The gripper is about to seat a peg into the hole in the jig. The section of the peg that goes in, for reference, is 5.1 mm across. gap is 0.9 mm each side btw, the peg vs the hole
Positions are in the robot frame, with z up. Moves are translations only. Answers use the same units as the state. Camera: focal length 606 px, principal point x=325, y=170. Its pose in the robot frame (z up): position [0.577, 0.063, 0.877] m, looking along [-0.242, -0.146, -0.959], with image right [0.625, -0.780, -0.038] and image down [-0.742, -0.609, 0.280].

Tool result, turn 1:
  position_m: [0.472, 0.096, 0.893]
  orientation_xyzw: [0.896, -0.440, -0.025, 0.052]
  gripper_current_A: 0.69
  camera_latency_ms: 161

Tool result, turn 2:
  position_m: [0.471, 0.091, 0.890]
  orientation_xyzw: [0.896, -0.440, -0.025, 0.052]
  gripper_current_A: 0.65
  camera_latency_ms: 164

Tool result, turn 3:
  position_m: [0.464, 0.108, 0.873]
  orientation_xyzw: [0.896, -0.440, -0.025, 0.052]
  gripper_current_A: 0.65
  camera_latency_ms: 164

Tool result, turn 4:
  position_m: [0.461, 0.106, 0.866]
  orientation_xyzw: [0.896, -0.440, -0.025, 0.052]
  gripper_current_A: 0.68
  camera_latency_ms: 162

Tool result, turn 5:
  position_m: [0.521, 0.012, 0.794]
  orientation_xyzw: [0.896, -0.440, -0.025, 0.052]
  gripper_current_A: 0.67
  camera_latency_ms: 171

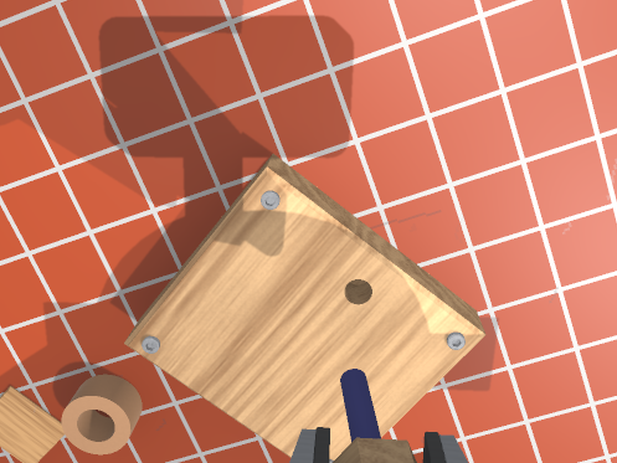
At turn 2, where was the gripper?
[0.471, 0.091, 0.890]
